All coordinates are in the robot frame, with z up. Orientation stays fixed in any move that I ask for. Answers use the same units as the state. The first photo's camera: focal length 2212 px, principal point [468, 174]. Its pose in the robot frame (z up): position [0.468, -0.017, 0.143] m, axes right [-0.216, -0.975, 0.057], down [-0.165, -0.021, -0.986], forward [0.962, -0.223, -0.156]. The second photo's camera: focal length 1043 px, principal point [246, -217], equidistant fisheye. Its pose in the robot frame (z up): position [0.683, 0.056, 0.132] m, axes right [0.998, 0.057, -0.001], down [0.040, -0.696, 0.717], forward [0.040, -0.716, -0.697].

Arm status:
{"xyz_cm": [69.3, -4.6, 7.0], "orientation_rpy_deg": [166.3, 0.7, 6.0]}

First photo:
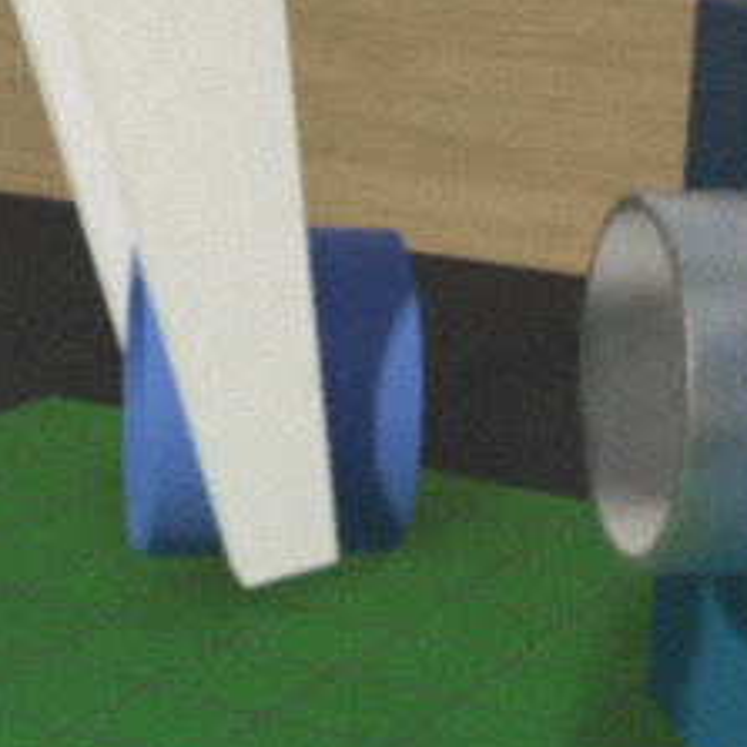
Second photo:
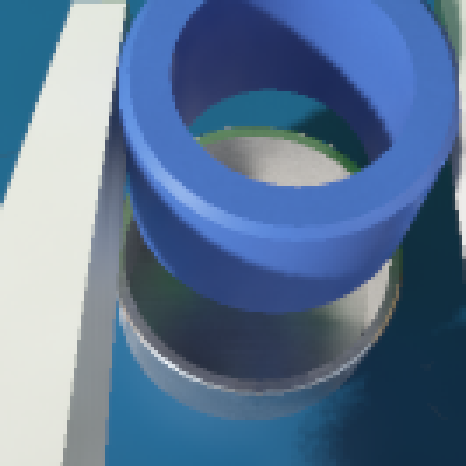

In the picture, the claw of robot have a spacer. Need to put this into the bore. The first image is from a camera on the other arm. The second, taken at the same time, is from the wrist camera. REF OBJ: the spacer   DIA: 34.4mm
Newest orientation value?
[166.3, 0.7, 6.0]
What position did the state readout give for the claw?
[69.3, -4.6, 7.0]
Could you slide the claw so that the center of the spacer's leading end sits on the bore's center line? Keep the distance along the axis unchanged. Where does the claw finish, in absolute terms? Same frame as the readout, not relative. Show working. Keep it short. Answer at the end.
Now at [69.3, -4.6, 7.0]
Move by [0.0, 0.0, 0.1]
x: 69.3 + 0.0 = 69.3
y: -4.6 + 0.0 = -4.6
z: 7.0 + 0.1 = 7.1
Answer: [69.3, -4.6, 7.1]
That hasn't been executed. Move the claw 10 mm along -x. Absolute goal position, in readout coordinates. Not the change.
[68.3, -4.6, 7.0]
